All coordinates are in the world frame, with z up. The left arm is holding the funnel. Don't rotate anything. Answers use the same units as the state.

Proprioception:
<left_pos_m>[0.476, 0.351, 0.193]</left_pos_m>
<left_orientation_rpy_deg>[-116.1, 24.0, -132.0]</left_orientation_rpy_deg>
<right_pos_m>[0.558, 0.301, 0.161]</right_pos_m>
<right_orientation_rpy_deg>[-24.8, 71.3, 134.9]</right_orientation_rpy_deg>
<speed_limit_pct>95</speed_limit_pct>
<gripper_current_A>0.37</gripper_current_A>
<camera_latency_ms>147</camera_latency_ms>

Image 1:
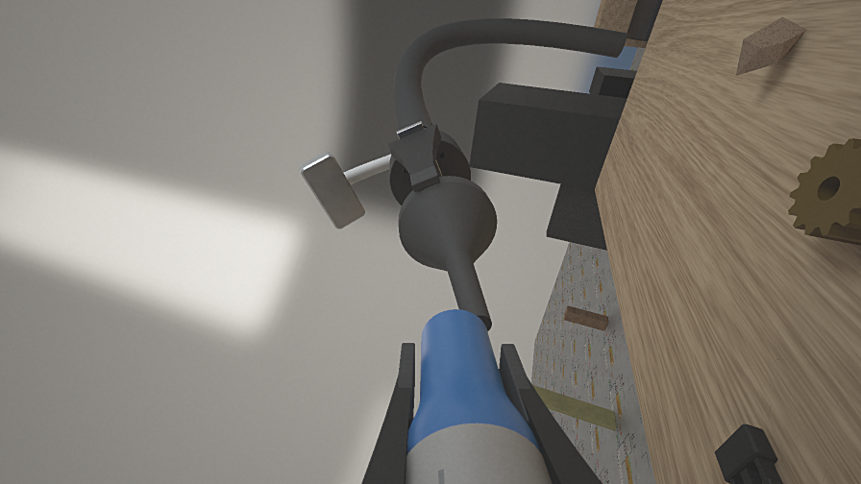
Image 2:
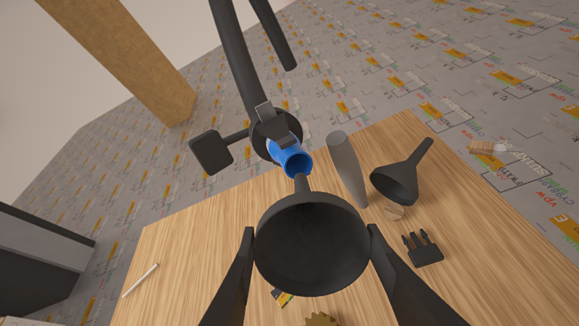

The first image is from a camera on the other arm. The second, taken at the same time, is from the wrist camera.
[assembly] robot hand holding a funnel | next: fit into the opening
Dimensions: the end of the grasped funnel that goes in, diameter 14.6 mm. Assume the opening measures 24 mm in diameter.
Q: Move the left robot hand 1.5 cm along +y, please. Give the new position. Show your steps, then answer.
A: Now at [0.476, 0.351, 0.193]
Move by [0.000, 0.015, 0.000]
x: 0.476 + 0.000 = 0.476
y: 0.351 + 0.015 = 0.366
z: 0.193 + 0.000 = 0.193
So: [0.476, 0.366, 0.193]
